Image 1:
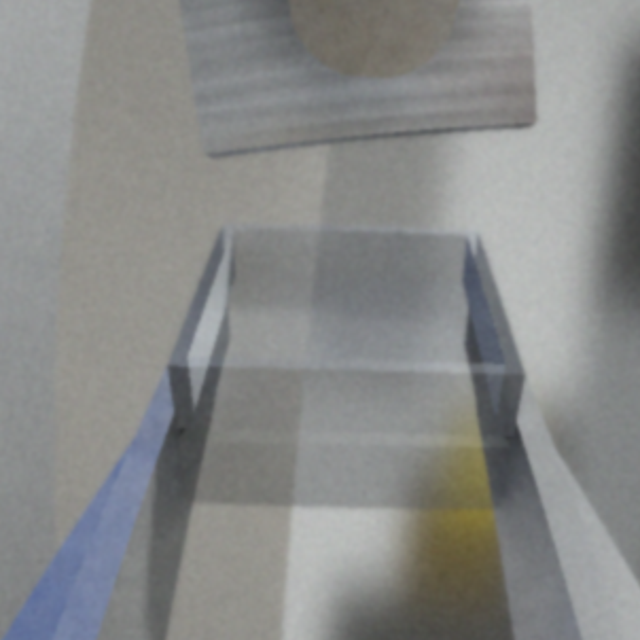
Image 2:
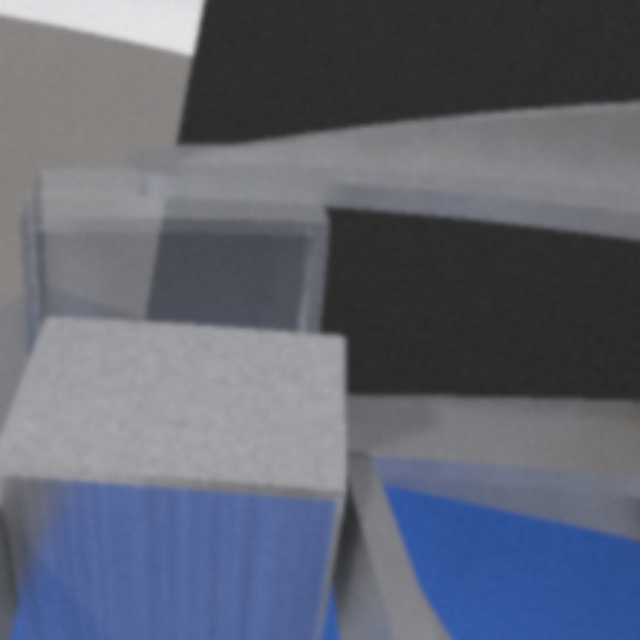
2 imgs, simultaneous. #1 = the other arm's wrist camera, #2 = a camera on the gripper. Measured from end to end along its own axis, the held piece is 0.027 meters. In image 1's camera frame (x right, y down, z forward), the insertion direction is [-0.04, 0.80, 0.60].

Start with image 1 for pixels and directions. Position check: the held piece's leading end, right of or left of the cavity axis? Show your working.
Leading end at (369, 116), cavity at (348, 284)
Gap along the axis ≈ 24.8 mm
Pushed straight in, it lands at (362, 294)
Its miss has a component of 13.6 px right
Scale that way ≈ 7.32 px/mm
Offset = 13.6 / 7.32 = 1.9 mm
So: Right
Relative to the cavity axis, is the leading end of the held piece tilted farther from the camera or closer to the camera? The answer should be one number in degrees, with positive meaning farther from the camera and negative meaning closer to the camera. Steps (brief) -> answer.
If it were straight, the held piece would be seen about 75° from end-on
It's seen about 81° from end-on
Its rear end leans 81 - 75 = 6° farther from the camera, so its leading end points closer to the camera
So: -6
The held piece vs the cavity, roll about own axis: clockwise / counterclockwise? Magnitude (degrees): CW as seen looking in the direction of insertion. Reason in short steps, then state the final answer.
Across its leading end, its midline runs from (237, 132) to (501, 106)
Matched to the cavity, that would run from (237, 132) to (501, 106)
So it's rolled about 0°
So: 0°
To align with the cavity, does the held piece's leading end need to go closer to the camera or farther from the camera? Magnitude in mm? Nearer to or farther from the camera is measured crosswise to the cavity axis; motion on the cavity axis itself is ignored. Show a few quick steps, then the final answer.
Image 1: leading end at (369, 116), cavity at (348, 284)
Image 2: leading end at (192, 435), cavity at (172, 354)
Let g be the gap along the axis, d the offset away from image 1's camera, and s the offset to the right in image 1
s ≈ 1.9 mm
In image 1 it looks 20.7 mm out along the axis: 0.89 g + 0.46 d = 20.7
In image 2 it looks 2.7 mm across the axis (right is positive): -1.0 d = 2.7
Solving: g = 24.7 mm, d = -2.7 mm
So: Farther, 2.7 mm
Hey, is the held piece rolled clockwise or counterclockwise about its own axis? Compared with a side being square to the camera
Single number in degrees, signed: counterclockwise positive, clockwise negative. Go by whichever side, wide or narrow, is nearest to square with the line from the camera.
0
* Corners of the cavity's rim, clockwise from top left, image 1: (233, 228), (467, 235), (505, 364), (187, 356)
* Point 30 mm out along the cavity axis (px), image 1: (355, 69)
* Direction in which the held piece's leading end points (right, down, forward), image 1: [0.10, 0.86, 0.51]
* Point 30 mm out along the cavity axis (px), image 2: (169, 471)
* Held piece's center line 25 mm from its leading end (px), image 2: (167, 587)
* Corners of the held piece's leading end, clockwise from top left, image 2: (54, 318), (336, 338), (310, 537), (72, 517)
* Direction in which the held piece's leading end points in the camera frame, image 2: [0.09, -0.72, 0.68]
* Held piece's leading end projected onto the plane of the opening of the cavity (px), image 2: (191, 343)
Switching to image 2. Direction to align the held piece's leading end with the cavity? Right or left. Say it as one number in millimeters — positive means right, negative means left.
-2.7
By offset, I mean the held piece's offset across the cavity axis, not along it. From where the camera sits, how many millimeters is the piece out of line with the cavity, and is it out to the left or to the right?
2.7 mm, to the right
